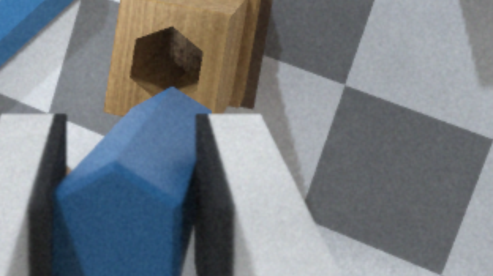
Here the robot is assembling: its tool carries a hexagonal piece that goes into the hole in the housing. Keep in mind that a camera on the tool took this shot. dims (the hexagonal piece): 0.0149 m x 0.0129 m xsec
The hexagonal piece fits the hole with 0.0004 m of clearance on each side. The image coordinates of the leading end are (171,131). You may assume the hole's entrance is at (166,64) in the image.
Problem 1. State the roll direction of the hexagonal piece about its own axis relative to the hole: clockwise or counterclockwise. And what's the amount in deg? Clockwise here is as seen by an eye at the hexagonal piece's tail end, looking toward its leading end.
Counterclockwise, 9 degrees
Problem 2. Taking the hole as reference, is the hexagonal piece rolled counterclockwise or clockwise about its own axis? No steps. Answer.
Counterclockwise
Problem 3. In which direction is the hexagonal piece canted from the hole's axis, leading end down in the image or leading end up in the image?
Down
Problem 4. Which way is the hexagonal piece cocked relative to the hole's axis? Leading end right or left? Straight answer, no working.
Left
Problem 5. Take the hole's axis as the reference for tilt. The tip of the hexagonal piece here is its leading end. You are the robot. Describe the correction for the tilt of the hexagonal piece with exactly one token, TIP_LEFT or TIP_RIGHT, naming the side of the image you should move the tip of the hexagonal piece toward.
TIP_RIGHT
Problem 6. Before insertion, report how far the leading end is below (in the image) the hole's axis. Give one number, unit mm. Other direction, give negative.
4.3
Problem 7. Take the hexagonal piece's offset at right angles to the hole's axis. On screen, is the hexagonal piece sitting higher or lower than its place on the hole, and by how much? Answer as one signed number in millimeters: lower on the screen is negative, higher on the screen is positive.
-4.3 mm
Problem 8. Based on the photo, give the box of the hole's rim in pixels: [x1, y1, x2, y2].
[130, 27, 202, 101]
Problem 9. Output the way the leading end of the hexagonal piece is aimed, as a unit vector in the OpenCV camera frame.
[0.13, -0.01, 0.99]
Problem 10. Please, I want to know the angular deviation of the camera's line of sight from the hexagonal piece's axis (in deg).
10 degrees
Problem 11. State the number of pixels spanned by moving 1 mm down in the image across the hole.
5.0
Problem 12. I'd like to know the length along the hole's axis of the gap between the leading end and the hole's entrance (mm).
33.6 mm
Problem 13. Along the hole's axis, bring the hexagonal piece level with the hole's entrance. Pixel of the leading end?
(201,87)
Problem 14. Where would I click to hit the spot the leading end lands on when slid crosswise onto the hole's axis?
(128,103)
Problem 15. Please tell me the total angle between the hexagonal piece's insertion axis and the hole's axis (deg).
8 degrees
